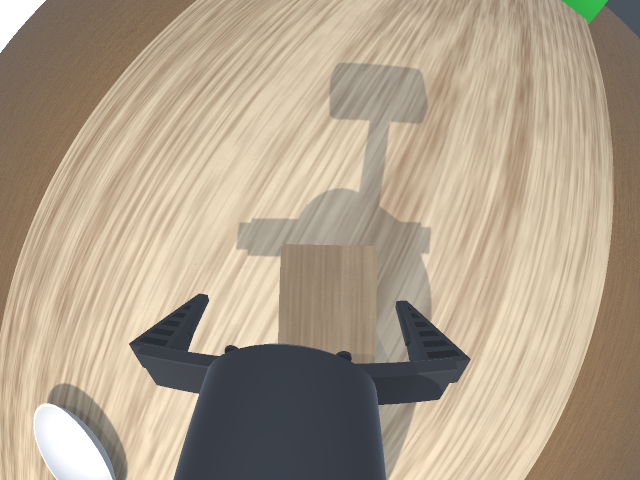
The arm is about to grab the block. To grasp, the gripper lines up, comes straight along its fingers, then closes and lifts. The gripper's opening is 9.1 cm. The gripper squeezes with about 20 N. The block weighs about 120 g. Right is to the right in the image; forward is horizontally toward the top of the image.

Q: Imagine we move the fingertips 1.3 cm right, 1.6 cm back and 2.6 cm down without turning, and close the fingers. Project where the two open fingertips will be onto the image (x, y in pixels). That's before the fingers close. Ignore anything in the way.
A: [246, 326] and [406, 329]

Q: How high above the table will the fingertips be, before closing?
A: 4.8 cm

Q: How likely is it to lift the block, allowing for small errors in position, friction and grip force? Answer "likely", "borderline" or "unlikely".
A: likely

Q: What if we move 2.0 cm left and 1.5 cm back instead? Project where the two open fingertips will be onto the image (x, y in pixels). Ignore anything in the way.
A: [173, 323] and [353, 335]

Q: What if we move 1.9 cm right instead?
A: [245, 299] and [432, 301]
